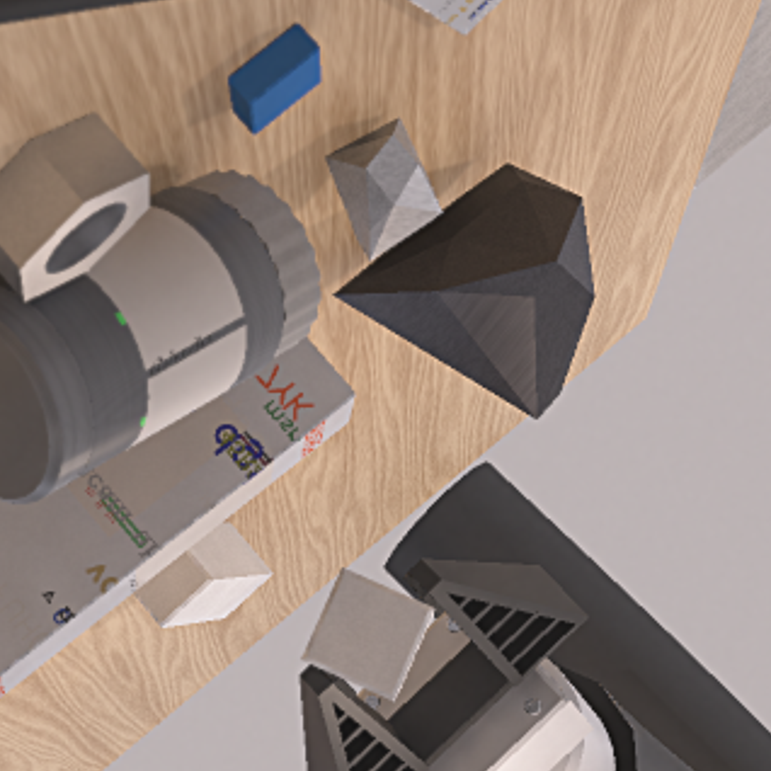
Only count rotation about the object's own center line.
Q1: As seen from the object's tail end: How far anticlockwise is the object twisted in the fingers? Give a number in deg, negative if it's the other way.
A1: -23
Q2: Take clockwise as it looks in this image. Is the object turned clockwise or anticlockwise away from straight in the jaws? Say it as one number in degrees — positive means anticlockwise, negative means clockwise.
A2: 23
